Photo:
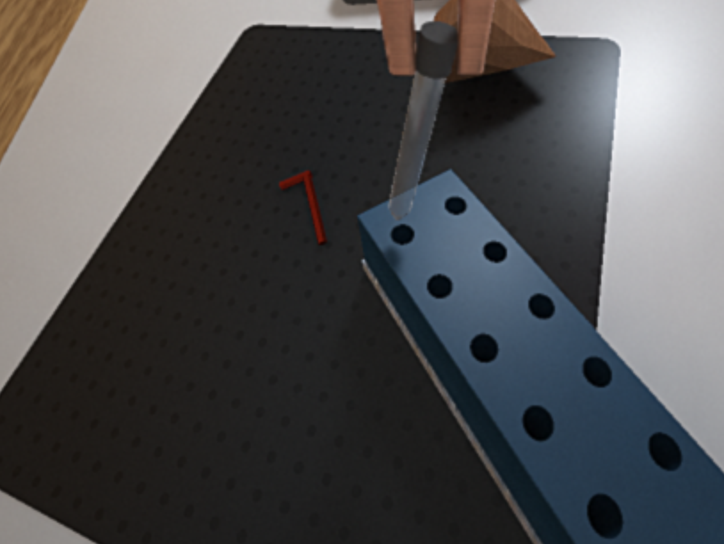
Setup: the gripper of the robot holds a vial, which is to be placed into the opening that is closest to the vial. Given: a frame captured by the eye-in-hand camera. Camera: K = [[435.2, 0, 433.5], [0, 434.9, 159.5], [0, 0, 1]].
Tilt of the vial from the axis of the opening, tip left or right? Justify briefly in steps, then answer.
Tip at (397, 218)
50 mm back along its center line: (418, 128)
If it were straight, that would be at (392, 128)
The difference has a component of 25.2 px right
At about 3.21 px/mm, that's 25.2 / 3.21 = 7.9 mm
Its back end leans asin(7.9 / 50) = 9° that way, so its tip points left
So: Left
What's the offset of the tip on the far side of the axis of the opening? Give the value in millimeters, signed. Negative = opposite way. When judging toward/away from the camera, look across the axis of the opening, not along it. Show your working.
Tip at (397, 218), opening at (402, 234)
Gap along the axis ≈ 11.7 mm
Pushed straight in, it lands at (398, 234)
Its miss has a component of 0.5 px to the far side
Scale that way ≈ 2.06 px/mm
Offset = 0.5 / 2.06 = 0.2 mm
So: 0.2
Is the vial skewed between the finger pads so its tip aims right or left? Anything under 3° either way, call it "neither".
Left
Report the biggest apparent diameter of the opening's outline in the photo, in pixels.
24 px
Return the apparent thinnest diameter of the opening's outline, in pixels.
21 px
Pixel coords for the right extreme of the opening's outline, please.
(414, 233)
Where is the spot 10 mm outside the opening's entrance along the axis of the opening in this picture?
(402, 221)
